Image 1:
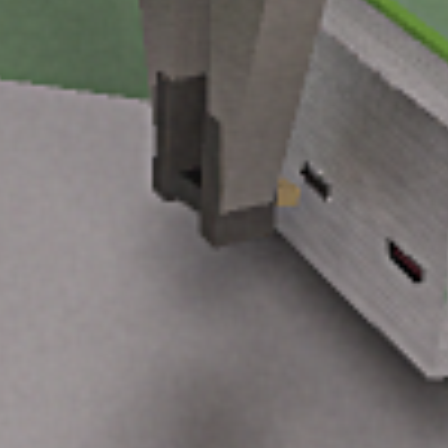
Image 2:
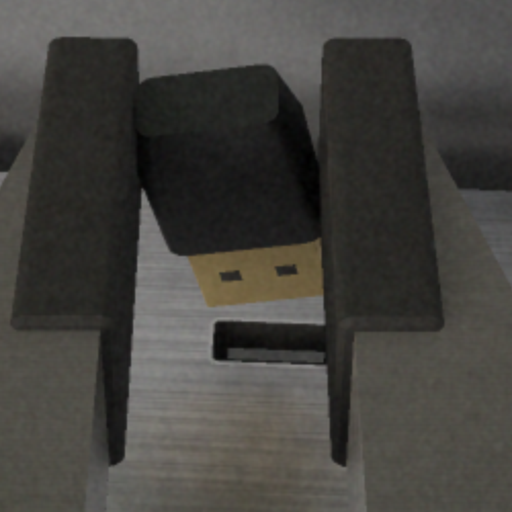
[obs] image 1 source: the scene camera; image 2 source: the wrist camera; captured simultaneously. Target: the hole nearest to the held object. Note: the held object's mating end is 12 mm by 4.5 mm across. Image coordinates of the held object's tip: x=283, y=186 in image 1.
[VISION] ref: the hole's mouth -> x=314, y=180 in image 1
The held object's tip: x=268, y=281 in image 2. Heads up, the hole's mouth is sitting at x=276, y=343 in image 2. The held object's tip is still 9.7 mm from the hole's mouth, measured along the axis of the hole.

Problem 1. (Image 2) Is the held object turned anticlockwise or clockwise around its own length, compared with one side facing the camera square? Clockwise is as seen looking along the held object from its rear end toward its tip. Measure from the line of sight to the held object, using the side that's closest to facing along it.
clockwise

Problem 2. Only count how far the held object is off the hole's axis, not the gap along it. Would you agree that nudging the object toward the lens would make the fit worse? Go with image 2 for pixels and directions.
Yes

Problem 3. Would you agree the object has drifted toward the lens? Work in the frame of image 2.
Yes

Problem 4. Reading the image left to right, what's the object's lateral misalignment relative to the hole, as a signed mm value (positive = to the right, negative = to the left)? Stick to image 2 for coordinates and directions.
-0.9 mm

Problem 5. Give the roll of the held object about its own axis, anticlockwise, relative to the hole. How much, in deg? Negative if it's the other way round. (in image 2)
3

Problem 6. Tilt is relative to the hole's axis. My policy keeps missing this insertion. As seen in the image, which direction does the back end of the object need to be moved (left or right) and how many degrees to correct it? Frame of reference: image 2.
Right, 10 degrees

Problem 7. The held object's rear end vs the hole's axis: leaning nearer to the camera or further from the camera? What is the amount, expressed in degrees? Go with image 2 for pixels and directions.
13° nearer

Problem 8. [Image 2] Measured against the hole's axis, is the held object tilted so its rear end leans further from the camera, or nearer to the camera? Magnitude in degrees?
13° nearer
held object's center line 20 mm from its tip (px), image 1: x=223, y=191
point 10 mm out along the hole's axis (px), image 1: x=280, y=187
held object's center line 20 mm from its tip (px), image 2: x=230, y=170
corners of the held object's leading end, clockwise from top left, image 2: x=206, y=267, x=328, y=254, x=330, y=296, x=207, y=308
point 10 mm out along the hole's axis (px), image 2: x=277, y=274
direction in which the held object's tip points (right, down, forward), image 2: [0.18, 0.63, 0.76]
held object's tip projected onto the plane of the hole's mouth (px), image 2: x=266, y=348
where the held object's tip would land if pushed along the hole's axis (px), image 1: x=317, y=179
